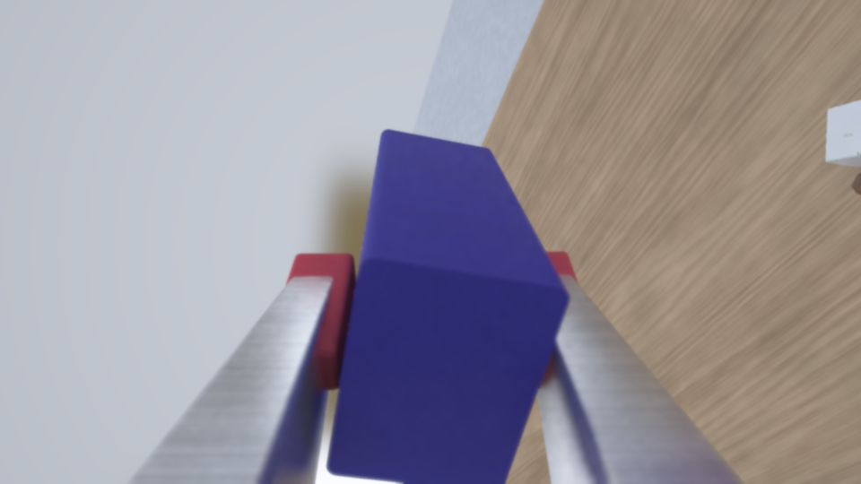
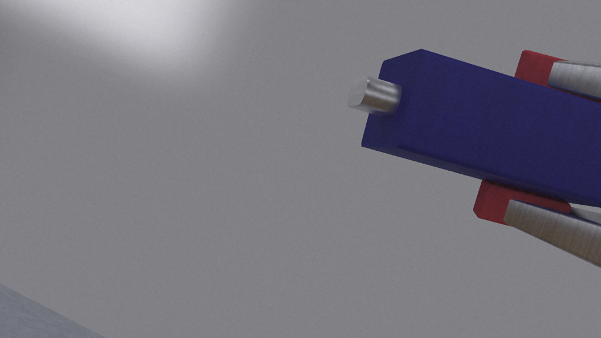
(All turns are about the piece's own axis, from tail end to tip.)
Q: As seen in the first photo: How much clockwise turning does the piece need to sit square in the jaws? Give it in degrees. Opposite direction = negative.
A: -12
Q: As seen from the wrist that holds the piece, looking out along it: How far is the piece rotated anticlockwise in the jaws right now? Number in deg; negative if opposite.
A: -12
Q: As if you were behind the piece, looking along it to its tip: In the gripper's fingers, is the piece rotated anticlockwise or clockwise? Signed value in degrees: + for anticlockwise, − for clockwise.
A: -12
